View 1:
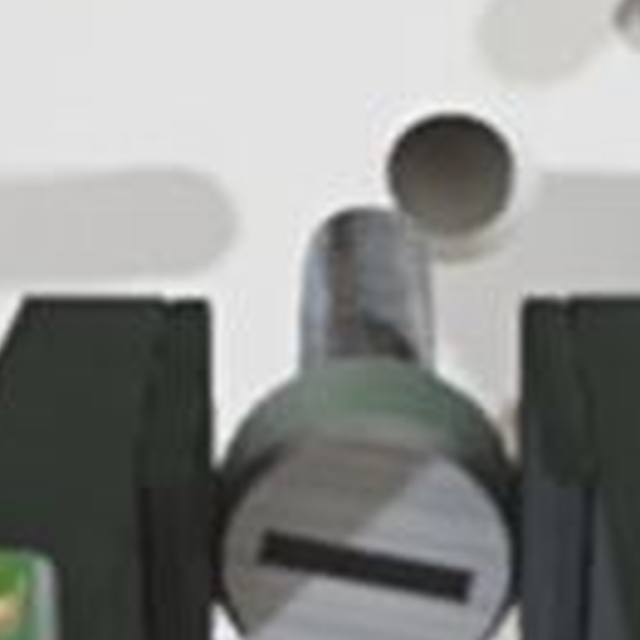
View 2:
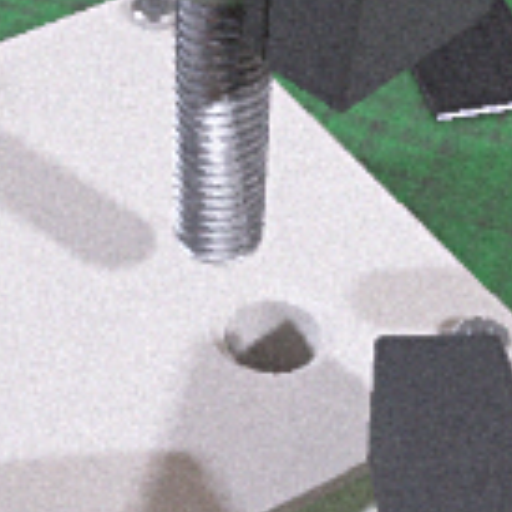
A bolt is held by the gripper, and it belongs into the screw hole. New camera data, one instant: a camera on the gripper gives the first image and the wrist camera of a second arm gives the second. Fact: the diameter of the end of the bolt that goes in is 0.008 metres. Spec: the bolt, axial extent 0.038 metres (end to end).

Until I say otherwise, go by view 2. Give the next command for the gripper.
Move the bolt 5.2 mm right and 2.3 mm to the near side. Then push it straight in.
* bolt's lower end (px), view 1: (366, 260)
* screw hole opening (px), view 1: (450, 182)
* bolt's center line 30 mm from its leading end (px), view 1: (366, 489)
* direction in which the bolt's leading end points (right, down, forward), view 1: [0.00, -0.39, 0.92]
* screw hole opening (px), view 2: (273, 325)
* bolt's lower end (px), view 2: (218, 234)
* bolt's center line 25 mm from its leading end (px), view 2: (225, 4)
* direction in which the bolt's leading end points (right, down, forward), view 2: [0.02, 0.72, 0.69]
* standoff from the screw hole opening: 8.7 mm
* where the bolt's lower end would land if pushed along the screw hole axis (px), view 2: (215, 303)
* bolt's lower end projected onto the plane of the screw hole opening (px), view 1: (366, 208)
